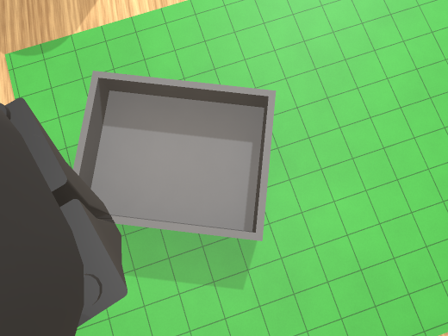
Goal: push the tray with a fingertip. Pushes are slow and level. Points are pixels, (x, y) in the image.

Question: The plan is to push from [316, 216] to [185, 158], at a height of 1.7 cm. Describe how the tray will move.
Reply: It slides along with almost no turn.
